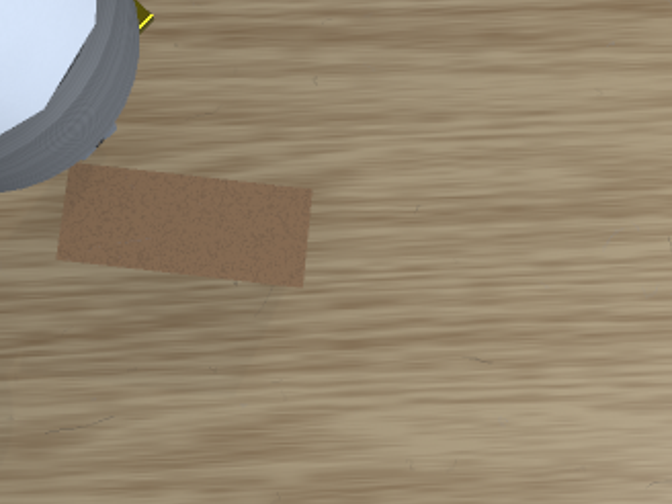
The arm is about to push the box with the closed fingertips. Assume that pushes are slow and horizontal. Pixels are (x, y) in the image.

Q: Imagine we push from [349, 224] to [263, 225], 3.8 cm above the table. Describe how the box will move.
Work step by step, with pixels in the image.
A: In the image, it goes mostly left.
The center of mass is at [189, 227].
The push's line passes through the center of mass.
Pushing left, through the center of mass, slides it with almost no turn.
Answer: It slides along with almost no turn.
